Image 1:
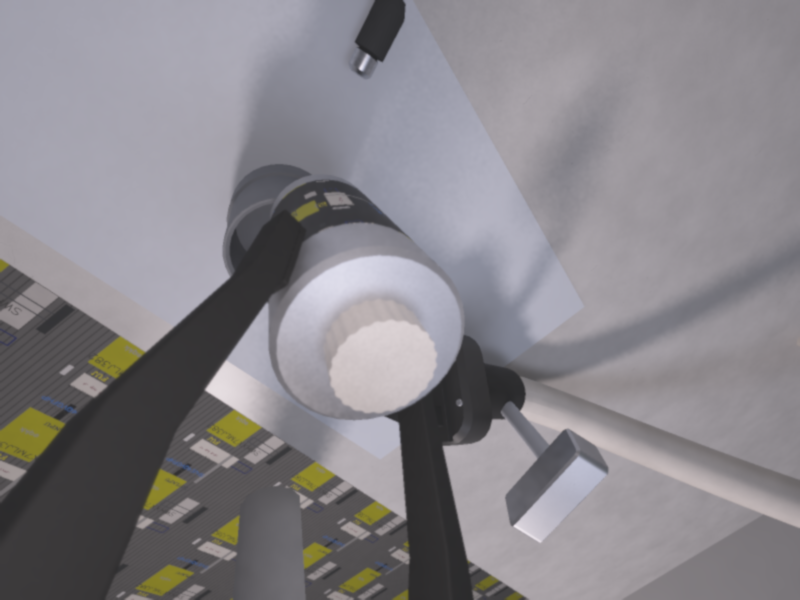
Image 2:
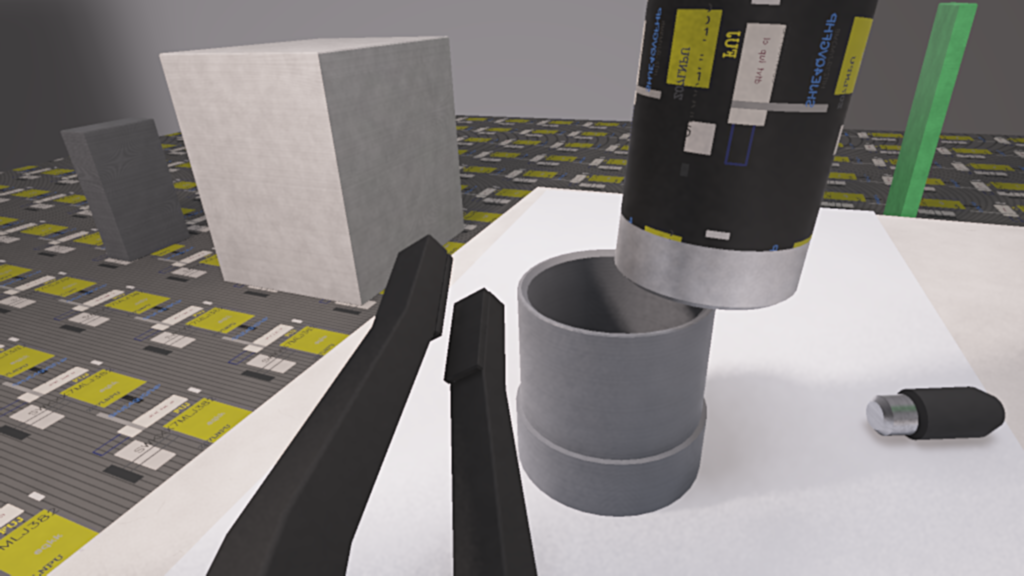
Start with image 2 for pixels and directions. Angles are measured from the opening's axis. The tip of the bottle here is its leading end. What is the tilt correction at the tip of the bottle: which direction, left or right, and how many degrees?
Right, 4°
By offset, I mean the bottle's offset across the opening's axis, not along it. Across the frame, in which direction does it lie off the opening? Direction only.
right
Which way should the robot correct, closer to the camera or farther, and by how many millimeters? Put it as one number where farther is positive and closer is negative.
+1.4 mm
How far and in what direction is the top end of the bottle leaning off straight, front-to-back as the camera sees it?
3° away from the camera
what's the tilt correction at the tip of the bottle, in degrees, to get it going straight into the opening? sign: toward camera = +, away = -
-3°
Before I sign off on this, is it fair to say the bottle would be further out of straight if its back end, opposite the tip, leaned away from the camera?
Yes
